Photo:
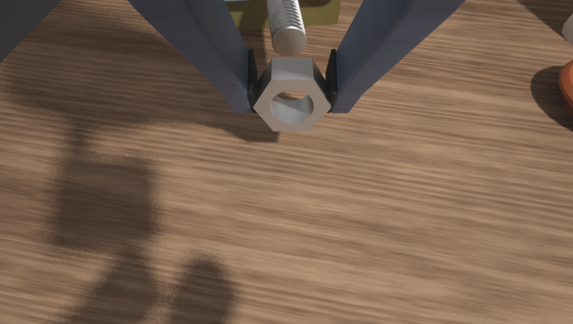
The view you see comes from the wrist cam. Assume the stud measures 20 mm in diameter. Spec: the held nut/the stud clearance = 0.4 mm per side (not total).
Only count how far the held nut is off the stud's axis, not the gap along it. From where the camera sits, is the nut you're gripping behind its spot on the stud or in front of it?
Behind
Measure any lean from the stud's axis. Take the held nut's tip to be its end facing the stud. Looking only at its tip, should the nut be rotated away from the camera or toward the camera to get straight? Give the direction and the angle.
Toward the camera, 7°
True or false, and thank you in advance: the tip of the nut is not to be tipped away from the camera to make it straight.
True
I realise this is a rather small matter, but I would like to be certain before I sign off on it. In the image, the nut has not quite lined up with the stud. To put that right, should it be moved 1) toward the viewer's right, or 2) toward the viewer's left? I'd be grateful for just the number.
1
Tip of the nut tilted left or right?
Right
